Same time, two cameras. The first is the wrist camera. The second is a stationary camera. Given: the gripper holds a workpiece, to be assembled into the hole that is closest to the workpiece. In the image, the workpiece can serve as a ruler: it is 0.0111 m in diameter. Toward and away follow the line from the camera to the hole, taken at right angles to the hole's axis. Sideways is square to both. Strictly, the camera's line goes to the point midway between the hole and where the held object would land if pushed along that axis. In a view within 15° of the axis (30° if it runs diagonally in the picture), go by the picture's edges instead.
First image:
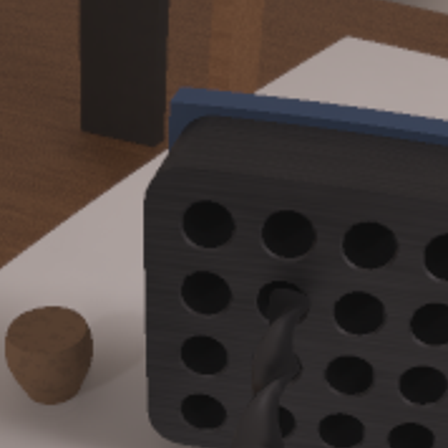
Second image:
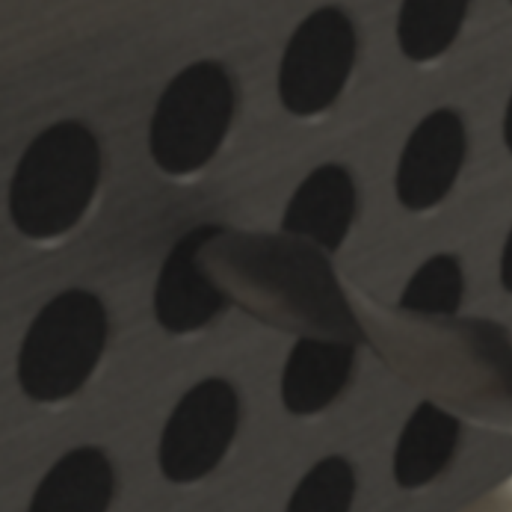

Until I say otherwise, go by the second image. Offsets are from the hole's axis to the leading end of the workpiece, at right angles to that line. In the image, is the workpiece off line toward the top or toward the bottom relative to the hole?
Toward the top

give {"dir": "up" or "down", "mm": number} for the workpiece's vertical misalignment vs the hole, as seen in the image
{"dir": "up", "mm": 4.4}

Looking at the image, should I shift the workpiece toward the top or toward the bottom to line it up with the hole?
Shift it toward the bottom of the image.
